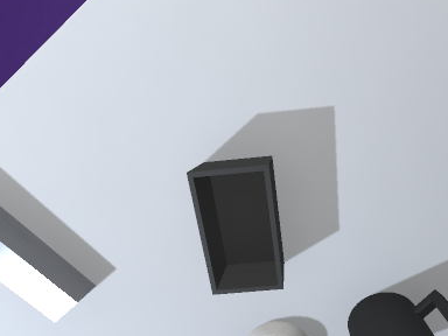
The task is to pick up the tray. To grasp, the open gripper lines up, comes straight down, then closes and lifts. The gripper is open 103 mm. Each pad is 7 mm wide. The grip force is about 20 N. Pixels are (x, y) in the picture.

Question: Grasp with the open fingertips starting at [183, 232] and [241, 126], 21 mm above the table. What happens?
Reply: It slips out as the fingers close.
